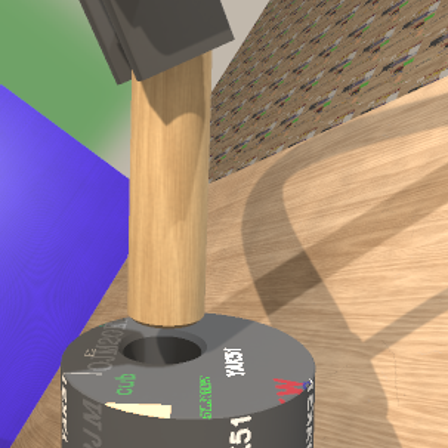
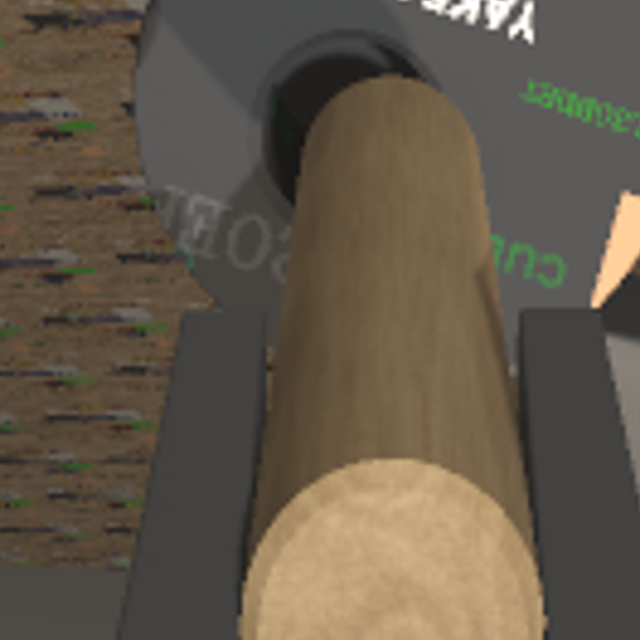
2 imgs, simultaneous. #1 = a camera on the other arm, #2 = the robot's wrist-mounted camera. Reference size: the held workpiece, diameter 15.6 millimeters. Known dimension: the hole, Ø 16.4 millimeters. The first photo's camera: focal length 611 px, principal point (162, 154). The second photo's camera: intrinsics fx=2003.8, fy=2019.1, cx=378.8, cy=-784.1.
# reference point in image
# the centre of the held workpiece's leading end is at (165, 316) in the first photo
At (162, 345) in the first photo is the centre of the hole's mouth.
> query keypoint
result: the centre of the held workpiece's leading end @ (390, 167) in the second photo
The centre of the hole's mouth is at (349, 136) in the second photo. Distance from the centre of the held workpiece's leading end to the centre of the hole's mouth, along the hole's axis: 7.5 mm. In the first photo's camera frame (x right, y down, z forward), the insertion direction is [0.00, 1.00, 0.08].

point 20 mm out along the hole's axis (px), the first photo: (162, 251)
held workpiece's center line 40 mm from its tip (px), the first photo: (170, 117)
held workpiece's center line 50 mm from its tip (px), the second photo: (391, 423)
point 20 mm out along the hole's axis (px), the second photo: (345, 217)
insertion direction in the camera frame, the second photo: [0.00, 0.13, 0.99]
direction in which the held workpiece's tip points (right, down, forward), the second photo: [0.00, 0.15, 0.99]
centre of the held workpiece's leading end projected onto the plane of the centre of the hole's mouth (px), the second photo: (390, 139)
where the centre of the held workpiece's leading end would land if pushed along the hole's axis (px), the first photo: (165, 352)
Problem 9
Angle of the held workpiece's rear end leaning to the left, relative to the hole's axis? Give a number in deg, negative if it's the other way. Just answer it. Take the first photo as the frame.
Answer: -1
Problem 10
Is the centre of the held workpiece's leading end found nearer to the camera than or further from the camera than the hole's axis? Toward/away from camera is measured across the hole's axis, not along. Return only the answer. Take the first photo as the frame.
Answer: nearer
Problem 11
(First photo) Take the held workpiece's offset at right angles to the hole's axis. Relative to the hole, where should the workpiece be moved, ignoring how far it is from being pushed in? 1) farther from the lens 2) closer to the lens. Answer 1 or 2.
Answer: 1
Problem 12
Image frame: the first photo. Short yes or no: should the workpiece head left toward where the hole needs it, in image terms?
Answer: Yes
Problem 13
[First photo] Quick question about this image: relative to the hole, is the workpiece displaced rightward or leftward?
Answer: It's displaced rightward.
